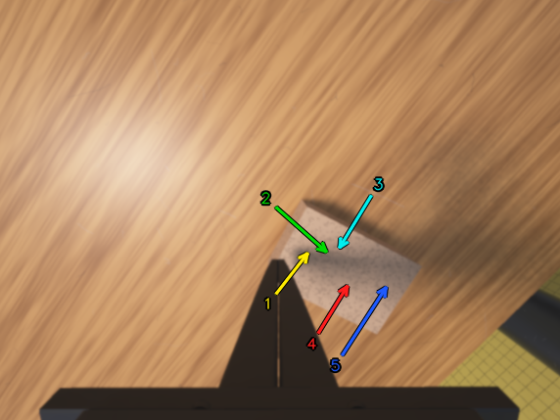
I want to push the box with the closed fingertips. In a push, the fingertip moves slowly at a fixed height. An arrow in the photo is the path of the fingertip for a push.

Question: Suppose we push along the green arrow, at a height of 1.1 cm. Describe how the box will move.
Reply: It slides along with almost no turn.
